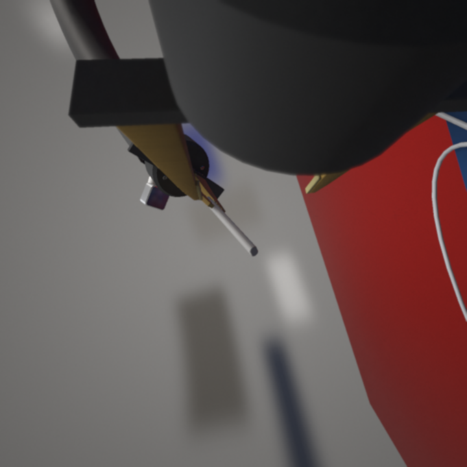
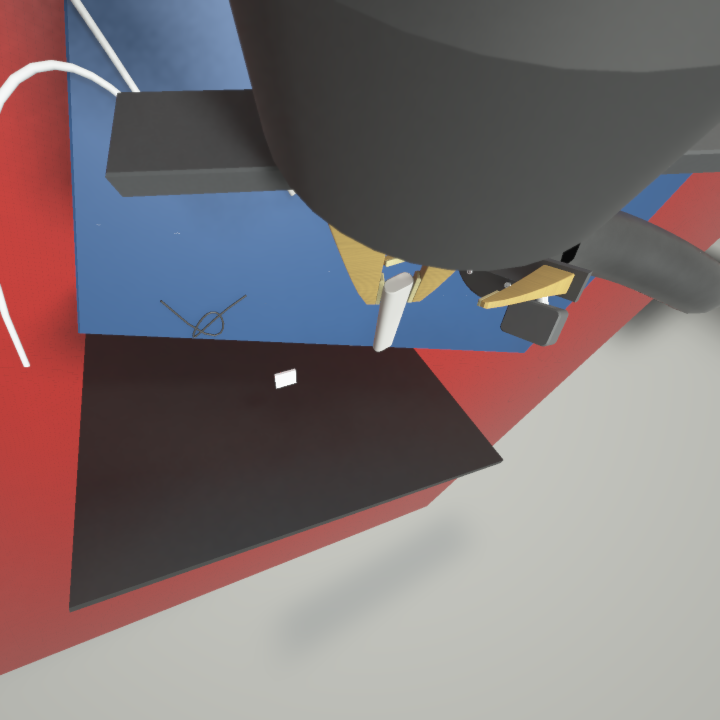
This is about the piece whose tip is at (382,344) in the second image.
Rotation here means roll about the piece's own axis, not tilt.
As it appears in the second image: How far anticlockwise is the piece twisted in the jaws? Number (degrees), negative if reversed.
24
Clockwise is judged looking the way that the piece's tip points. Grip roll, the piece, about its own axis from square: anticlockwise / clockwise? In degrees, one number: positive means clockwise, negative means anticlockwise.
-24
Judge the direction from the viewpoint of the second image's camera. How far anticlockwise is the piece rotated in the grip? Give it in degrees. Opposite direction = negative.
24
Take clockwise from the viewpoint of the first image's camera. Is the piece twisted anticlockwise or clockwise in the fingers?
Clockwise
